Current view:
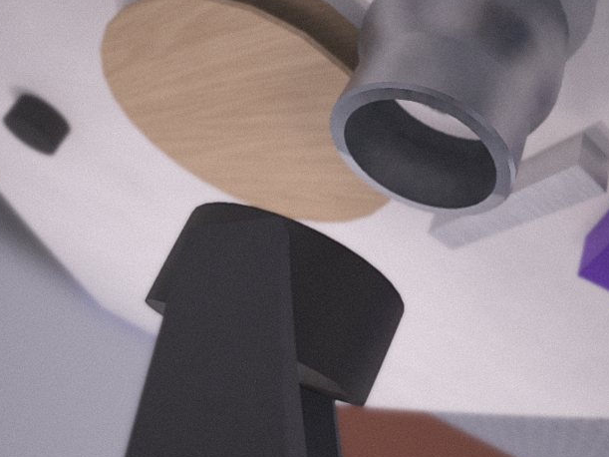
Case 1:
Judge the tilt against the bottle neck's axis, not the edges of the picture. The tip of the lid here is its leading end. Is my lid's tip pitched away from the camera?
No.

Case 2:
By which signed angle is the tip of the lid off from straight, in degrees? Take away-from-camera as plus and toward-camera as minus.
-2.0°

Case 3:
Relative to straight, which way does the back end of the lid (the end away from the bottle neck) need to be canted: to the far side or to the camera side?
Camera side

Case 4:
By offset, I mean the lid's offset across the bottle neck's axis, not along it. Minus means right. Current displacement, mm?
12.3 mm

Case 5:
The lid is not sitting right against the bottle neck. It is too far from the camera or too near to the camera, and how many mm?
Too far from the camera, by 6.0 mm.
